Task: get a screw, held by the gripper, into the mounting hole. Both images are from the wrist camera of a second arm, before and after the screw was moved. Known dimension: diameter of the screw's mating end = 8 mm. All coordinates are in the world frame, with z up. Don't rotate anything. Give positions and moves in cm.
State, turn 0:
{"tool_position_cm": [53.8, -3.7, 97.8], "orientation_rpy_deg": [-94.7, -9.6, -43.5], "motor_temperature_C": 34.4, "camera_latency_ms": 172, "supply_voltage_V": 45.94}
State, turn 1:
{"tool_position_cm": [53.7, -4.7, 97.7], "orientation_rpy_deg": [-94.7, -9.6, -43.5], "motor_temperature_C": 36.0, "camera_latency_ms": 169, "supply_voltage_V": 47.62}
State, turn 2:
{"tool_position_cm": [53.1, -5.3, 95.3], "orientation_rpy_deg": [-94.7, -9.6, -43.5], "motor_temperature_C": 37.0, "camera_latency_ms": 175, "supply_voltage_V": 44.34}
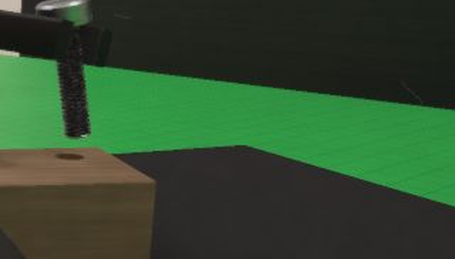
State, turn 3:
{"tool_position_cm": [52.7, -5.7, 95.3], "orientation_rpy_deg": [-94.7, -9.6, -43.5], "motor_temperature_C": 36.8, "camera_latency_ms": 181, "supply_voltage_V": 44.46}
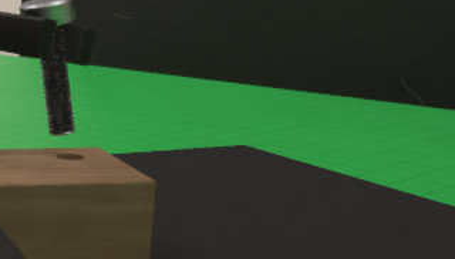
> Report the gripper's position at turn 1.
[53.7, -4.7, 97.7]

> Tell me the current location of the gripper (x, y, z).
[52.7, -5.7, 95.3]
